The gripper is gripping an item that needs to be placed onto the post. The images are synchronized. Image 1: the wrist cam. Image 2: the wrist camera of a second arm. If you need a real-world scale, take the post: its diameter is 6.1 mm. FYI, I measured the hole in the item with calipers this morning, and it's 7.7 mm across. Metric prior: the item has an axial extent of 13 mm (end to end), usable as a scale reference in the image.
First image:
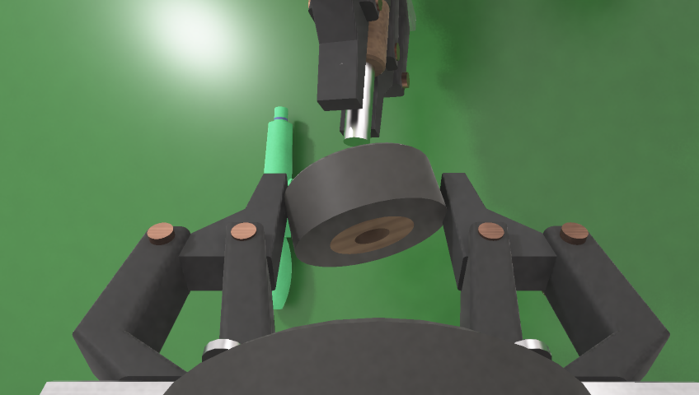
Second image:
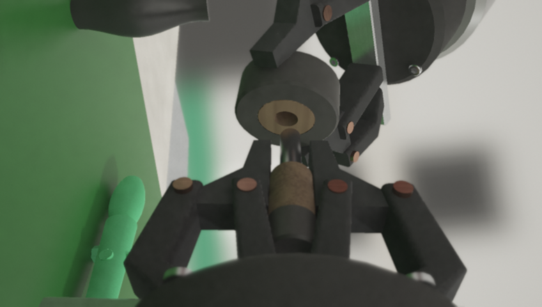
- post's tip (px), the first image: (356, 142)
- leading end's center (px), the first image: (357, 183)
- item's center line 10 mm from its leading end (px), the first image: (368, 223)
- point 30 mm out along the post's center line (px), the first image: (346, 273)
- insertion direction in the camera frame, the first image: [0.08, -0.96, 0.25]
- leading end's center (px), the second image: (285, 119)
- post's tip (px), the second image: (290, 136)
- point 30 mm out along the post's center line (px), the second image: (289, 91)
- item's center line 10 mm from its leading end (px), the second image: (288, 95)
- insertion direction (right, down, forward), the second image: [-0.03, 0.60, -0.80]
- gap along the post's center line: 9 mm
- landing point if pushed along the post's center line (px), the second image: (286, 135)
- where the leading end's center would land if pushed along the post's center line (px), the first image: (359, 144)
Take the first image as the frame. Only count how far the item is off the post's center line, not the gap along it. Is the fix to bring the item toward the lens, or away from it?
Toward the lens, 1 mm.
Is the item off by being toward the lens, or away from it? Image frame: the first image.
Away from the lens, 1 mm.
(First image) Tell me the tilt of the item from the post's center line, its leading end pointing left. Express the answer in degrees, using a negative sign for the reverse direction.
18
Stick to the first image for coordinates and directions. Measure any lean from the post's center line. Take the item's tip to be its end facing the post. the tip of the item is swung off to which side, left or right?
left
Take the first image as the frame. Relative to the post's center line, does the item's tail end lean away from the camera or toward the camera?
toward
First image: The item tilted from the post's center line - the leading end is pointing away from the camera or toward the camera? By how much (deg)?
away, 12°
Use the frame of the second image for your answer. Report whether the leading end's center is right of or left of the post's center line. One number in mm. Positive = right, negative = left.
-1
